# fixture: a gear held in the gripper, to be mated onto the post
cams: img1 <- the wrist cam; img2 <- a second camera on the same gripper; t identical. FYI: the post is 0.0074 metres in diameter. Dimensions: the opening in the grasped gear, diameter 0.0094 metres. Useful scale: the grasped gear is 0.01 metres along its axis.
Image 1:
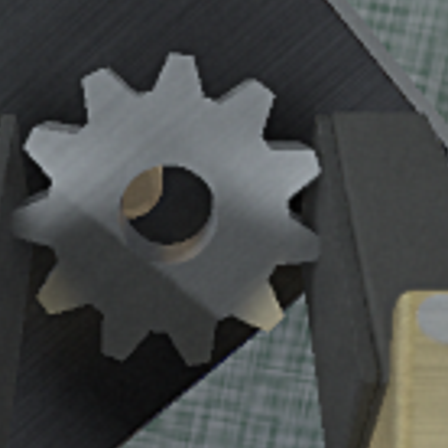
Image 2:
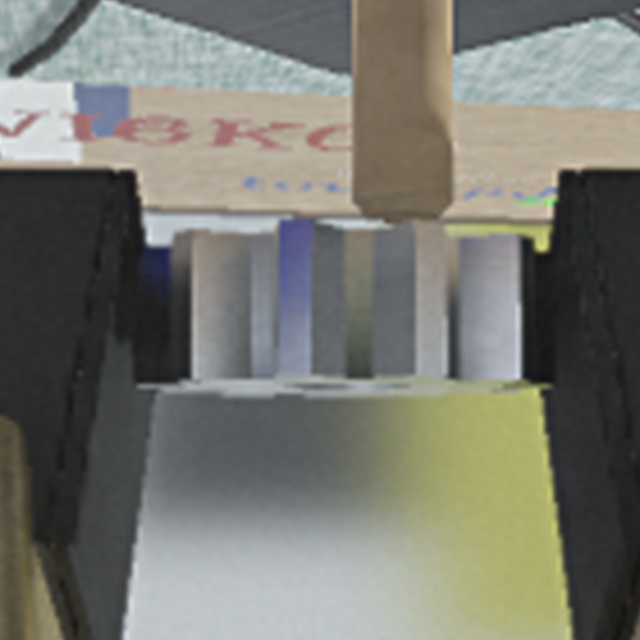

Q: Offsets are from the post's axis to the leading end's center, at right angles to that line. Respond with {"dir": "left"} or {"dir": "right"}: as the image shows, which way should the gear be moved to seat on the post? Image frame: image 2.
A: {"dir": "right"}
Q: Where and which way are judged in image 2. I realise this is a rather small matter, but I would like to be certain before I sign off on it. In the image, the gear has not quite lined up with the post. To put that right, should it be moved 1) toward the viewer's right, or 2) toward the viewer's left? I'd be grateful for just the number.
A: 1
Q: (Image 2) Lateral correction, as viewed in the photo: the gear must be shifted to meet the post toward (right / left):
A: Right
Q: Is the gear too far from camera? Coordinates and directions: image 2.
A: No
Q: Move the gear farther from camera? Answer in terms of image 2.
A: Yes
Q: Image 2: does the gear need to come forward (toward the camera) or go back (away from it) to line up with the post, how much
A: back, 1.3 mm
